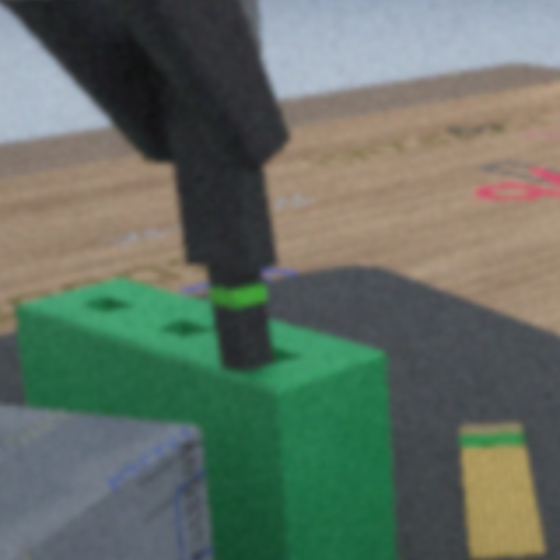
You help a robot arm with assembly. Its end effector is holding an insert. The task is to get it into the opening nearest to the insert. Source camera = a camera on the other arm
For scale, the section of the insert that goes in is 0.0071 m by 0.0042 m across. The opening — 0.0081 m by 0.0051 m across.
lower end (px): [245, 365]
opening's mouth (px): [271, 355]
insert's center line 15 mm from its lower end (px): [230, 254]
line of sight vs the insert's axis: 75°
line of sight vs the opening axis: 72°
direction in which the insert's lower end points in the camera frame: [0.08, 0.96, 0.26]

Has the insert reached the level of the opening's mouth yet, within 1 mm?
yes
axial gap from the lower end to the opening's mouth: 0.4 mm
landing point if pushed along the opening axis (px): [246, 369]

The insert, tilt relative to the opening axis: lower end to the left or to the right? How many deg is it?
3° right

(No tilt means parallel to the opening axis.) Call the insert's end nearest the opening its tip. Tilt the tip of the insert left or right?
Left

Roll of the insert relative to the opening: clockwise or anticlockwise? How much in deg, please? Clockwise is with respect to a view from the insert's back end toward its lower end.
Hard to tell from this view: probably between 17° clockwise and 13° anticlockwise. I'd look again from closer, or from another side.

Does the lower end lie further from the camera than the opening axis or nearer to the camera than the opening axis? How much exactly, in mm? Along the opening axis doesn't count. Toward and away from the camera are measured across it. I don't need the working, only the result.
4.9 mm nearer

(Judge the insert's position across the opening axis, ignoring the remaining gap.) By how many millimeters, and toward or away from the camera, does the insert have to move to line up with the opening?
4.9 mm away from the camera.
